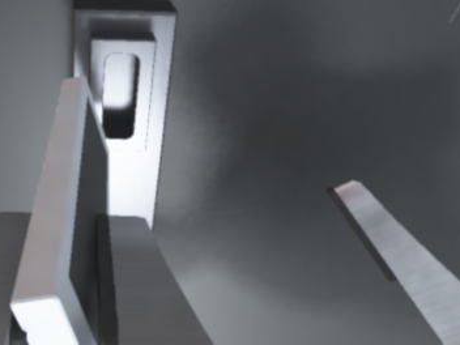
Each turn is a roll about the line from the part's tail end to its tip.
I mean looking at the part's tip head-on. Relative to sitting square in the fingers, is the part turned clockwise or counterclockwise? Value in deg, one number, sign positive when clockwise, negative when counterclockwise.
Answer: +18
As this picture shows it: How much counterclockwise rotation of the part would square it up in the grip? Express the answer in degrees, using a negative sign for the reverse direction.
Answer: -18
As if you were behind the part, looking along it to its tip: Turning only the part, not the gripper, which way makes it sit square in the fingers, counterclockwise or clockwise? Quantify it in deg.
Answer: clockwise, 18°
